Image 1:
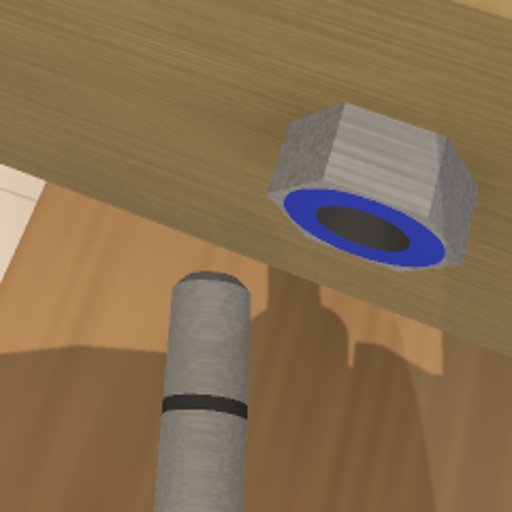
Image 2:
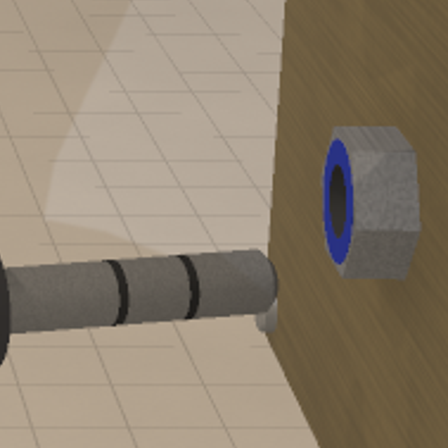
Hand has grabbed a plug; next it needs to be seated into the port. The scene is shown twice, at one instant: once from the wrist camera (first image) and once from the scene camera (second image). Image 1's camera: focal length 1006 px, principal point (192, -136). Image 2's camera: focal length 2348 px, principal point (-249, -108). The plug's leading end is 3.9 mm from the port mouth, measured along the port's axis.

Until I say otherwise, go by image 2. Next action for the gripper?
Tilt the plug's back end 5° up in the image and 16° away from the camera, pivoting on its leading end. Shift the plug 8 mm up in the image and 14 mm toward the camera. Then push it straight in.

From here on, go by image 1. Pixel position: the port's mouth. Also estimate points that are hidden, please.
(362, 228)

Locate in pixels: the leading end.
(212, 280)

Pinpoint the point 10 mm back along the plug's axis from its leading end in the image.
(204, 418)

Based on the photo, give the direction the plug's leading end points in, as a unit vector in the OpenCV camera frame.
[0.07, -0.78, 0.62]

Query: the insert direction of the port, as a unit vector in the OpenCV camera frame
[0.35, -0.74, 0.57]

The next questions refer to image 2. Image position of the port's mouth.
(338, 201)

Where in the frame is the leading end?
(267, 280)

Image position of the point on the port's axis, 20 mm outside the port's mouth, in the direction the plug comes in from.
(126, 197)

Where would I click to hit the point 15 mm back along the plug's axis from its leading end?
(129, 291)

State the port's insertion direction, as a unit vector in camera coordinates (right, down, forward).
[1.00, 0.02, -0.01]

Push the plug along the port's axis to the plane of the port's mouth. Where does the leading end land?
(306, 281)

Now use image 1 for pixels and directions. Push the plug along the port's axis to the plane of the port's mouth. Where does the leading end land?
(228, 234)
